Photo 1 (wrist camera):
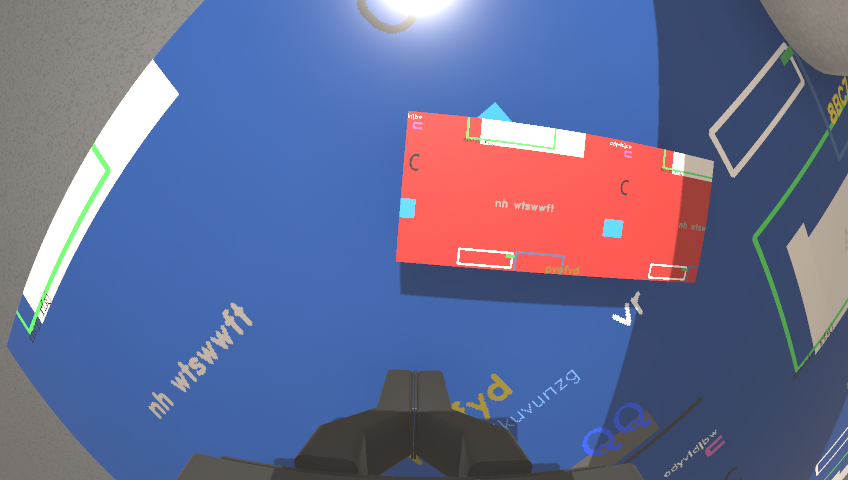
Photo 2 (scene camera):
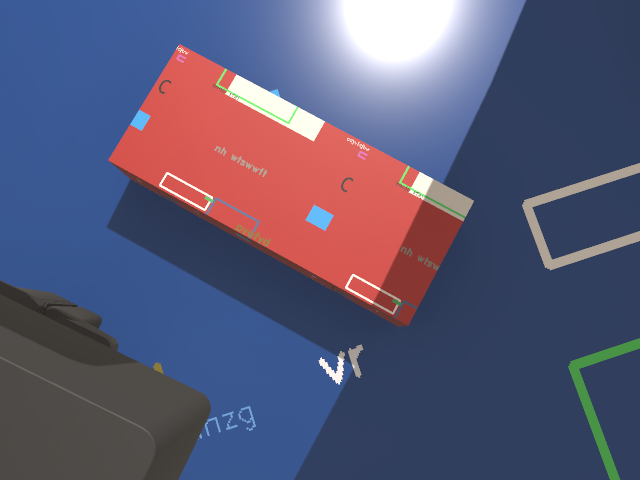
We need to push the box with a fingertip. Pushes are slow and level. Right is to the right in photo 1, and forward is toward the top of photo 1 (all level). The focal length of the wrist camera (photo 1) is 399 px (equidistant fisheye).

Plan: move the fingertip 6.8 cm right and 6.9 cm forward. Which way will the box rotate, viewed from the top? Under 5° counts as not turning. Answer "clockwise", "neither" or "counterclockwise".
counterclockwise
